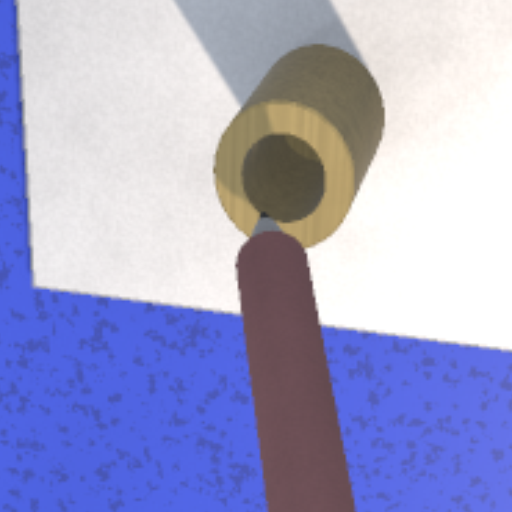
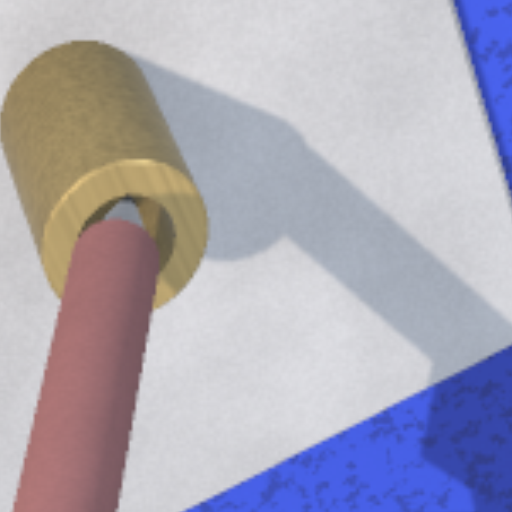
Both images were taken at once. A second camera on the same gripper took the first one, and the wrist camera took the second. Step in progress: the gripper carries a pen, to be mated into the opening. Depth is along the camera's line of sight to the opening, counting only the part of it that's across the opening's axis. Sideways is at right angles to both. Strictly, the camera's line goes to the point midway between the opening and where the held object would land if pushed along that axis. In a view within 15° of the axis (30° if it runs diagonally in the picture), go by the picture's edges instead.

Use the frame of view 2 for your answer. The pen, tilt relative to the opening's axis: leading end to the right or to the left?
Right
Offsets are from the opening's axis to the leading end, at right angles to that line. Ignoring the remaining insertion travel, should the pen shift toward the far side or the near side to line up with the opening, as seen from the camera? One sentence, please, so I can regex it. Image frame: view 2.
It should shift toward the far side.
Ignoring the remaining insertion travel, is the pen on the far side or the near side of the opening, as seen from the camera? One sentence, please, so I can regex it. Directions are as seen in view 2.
It is on the near side.
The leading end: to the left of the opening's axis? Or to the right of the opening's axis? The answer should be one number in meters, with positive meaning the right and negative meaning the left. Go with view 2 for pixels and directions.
+0.002
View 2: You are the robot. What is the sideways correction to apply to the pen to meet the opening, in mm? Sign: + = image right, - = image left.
-2 mm
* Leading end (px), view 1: (263, 215)
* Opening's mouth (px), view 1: (283, 178)
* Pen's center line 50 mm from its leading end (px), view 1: (294, 402)
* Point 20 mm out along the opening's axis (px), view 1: (257, 223)
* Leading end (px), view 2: (128, 198)
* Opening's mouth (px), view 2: (125, 244)
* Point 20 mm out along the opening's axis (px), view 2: (160, 329)
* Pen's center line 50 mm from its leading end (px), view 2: (80, 433)
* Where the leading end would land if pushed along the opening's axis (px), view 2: (128, 196)
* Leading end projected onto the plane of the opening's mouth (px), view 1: (264, 214)
